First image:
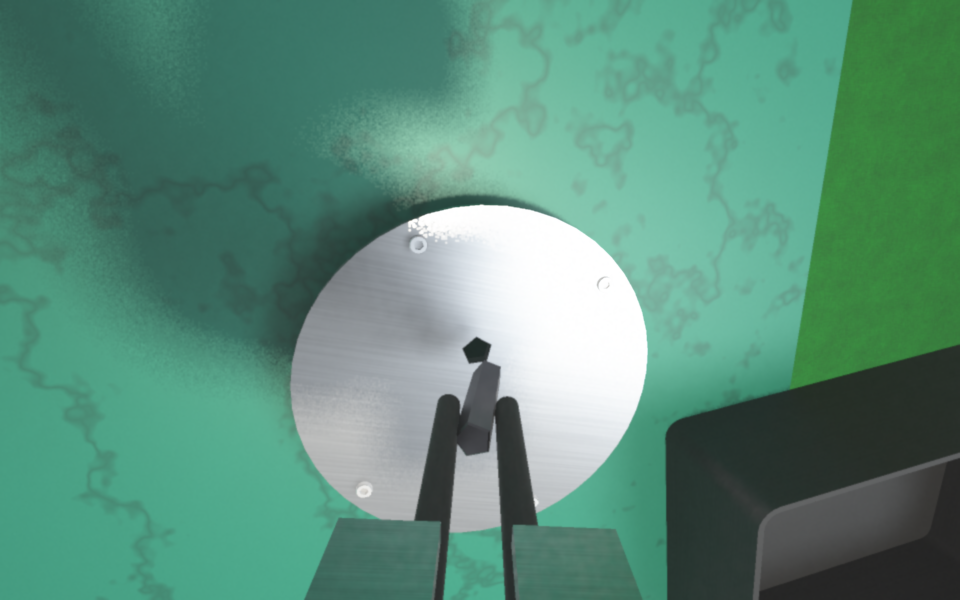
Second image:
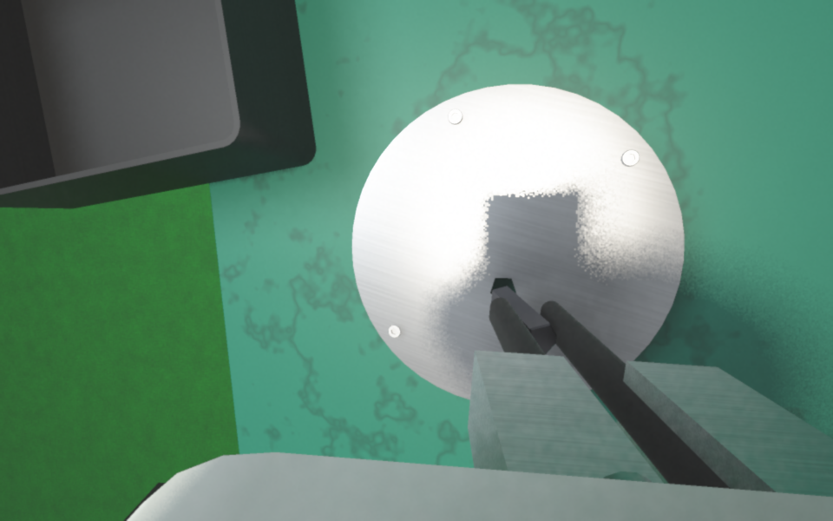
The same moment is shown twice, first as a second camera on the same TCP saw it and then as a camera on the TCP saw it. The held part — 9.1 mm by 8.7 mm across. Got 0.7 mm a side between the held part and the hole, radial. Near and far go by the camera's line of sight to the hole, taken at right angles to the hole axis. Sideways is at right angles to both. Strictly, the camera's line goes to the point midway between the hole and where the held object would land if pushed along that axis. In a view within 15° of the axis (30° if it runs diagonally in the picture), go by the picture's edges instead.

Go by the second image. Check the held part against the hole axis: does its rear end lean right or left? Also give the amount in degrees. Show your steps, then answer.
Leading end at (501, 297)
30 mm back along its center line: (529, 325)
If it were straight, that would be at (497, 316)
The difference has a component of 32.0 px right
At about 3.47 px/mm, that's 32.0 / 3.47 = 9.2 mm
Its rear end leans asin(9.2 / 30) = 18° that way, so its leading end points left
=> Right, 18°
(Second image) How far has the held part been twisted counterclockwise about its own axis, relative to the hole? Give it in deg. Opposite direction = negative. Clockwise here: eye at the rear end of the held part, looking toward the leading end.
12
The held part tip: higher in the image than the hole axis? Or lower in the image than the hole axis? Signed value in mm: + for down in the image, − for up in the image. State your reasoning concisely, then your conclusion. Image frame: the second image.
Leading end at (501, 297), hole at (503, 289)
Gap along the axis ≈ 17.4 mm
Pushed straight in, it lands at (503, 289)
Its miss has a component of 0.3 px down in the image
Scale that way ≈ 2.4 px/mm
Offset = 0.3 / 2.4 = 0.1 mm
=> 0.1
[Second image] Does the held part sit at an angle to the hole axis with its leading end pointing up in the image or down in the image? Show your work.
Leading end at (501, 297)
30 mm back along its center line: (529, 325)
If it were straight, that would be at (497, 316)
The difference has a component of 8.3 px down in the image
At about 3.28 px/mm, that's 8.3 / 3.28 = 2.5 mm
Its rear end leans asin(2.5 / 30) = 5° that way, so its leading end points up in the image
=> Up
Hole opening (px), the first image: (477, 351)
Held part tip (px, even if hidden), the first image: (488, 373)
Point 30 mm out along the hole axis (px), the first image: (497, 393)
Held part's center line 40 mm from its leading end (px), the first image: (473, 439)
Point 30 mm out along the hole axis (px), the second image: (500, 304)
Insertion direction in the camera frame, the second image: [0.25, -0.11, 0.96]
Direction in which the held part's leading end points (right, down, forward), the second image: [-0.06, -0.20, 0.98]
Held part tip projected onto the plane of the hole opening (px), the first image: (477, 350)
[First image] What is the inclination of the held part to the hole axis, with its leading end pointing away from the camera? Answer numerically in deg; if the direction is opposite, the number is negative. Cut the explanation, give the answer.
12
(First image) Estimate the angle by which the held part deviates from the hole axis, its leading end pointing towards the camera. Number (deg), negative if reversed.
-12
